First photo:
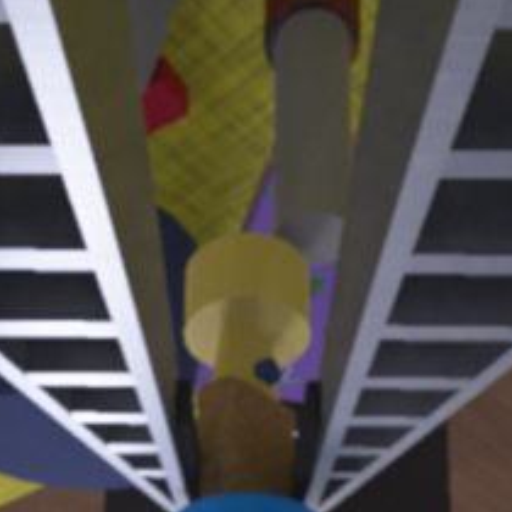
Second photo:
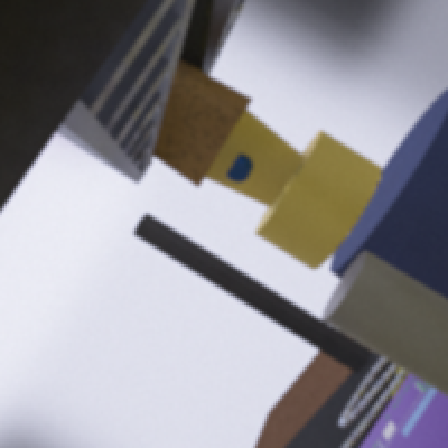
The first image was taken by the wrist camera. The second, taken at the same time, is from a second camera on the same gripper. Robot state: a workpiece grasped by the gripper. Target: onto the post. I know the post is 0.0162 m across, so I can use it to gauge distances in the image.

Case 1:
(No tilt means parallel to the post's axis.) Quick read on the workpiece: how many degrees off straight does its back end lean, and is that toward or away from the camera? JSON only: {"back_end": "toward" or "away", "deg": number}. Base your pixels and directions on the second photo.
{"back_end": "toward", "deg": 3}

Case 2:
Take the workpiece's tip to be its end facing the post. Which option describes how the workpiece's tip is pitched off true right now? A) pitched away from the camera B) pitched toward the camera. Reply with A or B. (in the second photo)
A

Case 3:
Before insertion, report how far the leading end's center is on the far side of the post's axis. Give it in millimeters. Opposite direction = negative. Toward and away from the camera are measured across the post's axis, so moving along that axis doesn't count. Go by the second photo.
7.2

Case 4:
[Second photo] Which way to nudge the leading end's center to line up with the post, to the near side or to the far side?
near side
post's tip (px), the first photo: (313, 240)
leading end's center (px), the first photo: (247, 277)
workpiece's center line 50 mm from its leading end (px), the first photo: (246, 500)
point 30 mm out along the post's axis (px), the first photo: (313, 375)
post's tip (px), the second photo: (343, 285)
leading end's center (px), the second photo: (346, 218)
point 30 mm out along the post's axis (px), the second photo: (215, 207)
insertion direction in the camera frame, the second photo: [0.85, 0.52, -0.10]
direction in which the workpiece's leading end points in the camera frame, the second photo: [0.85, 0.53, -0.04]
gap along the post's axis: 5.9 mm
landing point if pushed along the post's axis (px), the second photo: (370, 233)
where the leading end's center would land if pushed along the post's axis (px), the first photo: (248, 251)
